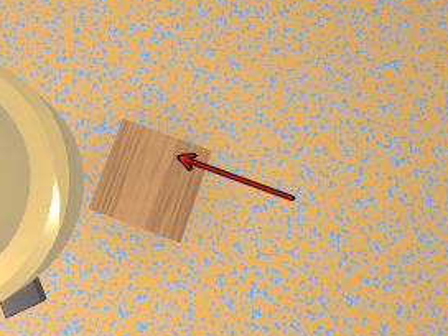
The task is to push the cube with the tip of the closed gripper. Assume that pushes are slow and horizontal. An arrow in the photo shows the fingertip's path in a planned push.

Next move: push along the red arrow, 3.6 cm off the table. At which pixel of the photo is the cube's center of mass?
(151, 181)

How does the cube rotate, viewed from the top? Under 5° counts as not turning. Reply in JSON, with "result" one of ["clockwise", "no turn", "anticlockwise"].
{"result": "anticlockwise"}
